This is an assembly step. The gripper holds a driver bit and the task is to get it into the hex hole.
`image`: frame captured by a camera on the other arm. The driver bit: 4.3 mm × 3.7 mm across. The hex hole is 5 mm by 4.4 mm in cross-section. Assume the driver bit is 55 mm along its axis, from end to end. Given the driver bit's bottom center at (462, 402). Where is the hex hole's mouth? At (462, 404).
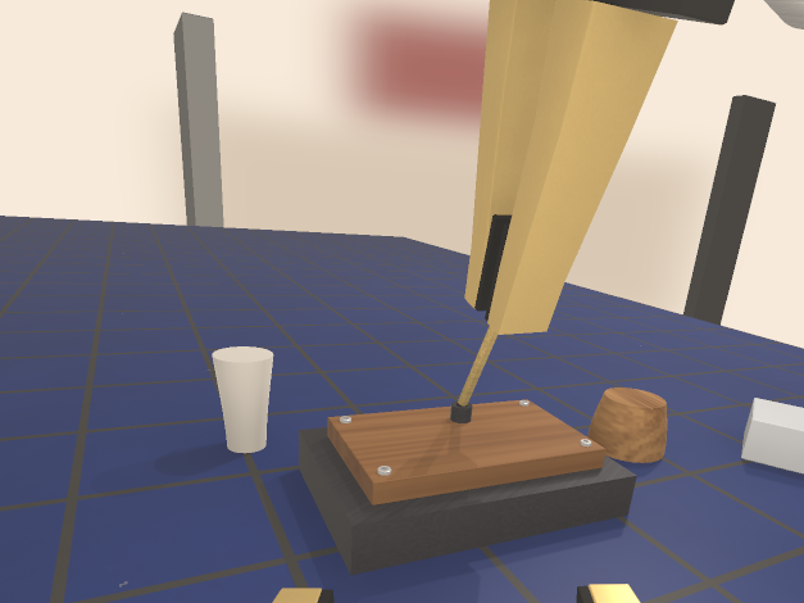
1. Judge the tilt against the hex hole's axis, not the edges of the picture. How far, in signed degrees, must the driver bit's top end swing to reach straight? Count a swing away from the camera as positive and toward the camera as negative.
+26°
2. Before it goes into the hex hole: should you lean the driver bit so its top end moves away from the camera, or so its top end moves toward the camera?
away
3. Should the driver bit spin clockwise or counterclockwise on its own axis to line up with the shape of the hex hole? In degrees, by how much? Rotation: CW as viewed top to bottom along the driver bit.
Can't tell exactly from this view: somewhere between 9° clockwise and 46° counterclockwise. I'd look again from closer, or from another side.
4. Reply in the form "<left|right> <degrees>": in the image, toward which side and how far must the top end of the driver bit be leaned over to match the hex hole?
left 12
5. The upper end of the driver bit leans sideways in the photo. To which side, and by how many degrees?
Right, 12°
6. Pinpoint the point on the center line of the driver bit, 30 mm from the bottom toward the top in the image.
(486, 347)
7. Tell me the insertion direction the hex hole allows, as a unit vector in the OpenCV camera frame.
[-0.09, 0.93, 0.35]
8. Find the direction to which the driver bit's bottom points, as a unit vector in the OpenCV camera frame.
[-0.28, 0.65, 0.70]
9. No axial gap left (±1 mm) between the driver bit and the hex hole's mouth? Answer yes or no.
Yes
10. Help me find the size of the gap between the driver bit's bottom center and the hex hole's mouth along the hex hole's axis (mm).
1 mm
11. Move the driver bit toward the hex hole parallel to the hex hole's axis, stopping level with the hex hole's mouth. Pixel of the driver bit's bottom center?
(462, 404)
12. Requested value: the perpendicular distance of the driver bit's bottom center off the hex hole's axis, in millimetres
0 mm
